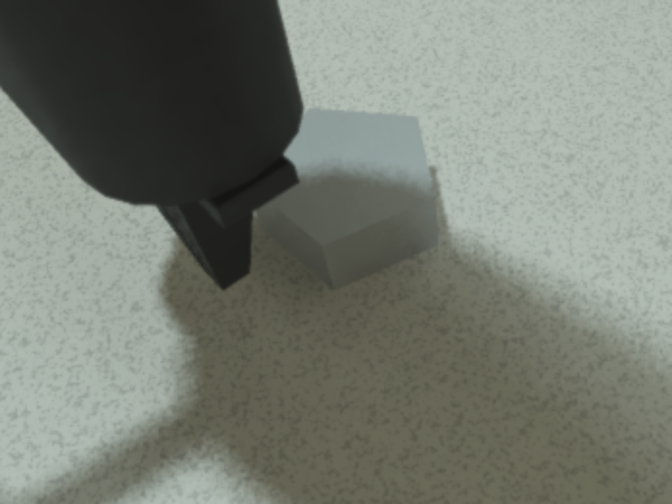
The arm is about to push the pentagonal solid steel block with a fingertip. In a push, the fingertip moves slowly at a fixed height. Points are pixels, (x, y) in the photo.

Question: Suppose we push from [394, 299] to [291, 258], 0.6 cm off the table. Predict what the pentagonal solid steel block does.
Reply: It slides, and turns clockwise by about 40° (seen from above).
